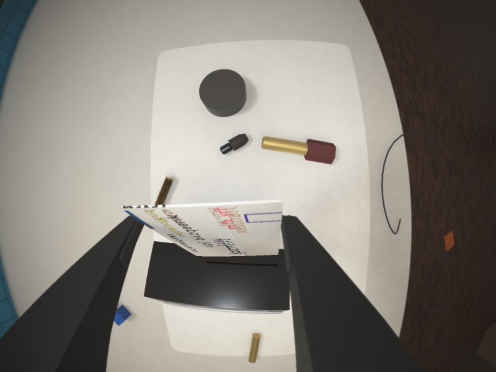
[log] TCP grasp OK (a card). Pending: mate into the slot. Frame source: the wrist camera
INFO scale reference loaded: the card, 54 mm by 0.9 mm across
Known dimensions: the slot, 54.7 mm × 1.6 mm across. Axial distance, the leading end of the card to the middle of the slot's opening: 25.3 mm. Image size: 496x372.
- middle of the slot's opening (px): (241, 264)
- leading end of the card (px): (236, 255)
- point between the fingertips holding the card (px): (208, 219)
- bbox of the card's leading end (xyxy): [199, 253, 276, 256]
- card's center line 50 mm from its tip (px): (218, 236)
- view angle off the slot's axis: 14 deg
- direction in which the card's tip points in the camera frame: [0.11, 0.46, 0.88]
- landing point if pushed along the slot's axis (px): (238, 264)
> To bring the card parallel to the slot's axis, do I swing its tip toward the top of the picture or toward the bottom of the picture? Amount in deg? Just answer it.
down, 6 deg
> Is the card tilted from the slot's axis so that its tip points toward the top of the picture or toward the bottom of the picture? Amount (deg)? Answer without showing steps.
up, 6 deg
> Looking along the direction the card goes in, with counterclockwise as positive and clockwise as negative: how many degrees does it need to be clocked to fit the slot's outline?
-3°
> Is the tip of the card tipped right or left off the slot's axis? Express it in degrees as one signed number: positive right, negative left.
5
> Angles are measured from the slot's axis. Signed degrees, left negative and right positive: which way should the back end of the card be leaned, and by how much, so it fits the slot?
+5°
